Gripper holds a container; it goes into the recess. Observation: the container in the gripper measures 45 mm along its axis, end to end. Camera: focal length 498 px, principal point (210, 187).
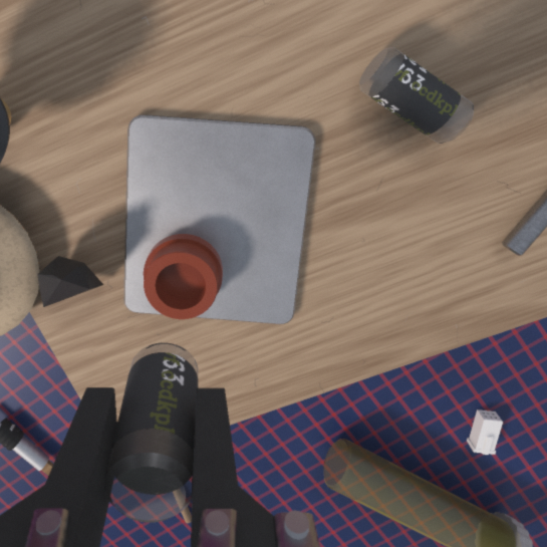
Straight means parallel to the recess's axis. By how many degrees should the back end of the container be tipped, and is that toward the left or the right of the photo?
3°, toward the left.

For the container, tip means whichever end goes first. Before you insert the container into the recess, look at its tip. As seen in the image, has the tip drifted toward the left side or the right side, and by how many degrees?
The left side, 3 degrees

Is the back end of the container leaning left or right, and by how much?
Right, 3°

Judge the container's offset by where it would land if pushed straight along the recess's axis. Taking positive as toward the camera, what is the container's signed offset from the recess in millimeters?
+5.9 mm

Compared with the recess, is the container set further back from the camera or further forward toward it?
Further forward

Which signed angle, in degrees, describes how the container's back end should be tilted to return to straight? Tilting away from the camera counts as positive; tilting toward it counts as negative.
-3°
